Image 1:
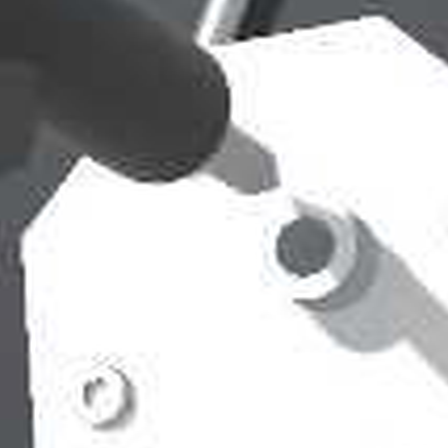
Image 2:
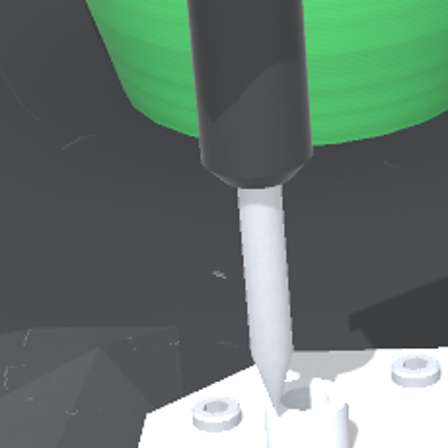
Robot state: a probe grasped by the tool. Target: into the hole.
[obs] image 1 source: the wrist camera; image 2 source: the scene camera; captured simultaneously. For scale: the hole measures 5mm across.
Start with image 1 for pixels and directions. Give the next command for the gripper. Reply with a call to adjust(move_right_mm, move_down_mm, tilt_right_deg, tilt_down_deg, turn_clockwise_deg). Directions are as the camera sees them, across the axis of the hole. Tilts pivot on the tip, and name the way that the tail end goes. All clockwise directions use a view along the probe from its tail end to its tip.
adjust(1.8, 4.9, 0, 0, 0)
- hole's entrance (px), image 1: [304, 246]
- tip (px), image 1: [276, 185]
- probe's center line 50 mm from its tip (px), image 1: [25, 24]
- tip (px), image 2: [276, 406]
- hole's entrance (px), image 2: [305, 398]
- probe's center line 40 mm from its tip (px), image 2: [246, 19]
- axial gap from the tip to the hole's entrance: 1.7 mm
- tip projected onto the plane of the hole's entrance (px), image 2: [277, 421]
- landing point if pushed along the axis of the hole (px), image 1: [282, 189]
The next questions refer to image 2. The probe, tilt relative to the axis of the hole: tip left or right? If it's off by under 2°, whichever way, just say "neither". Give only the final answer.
neither
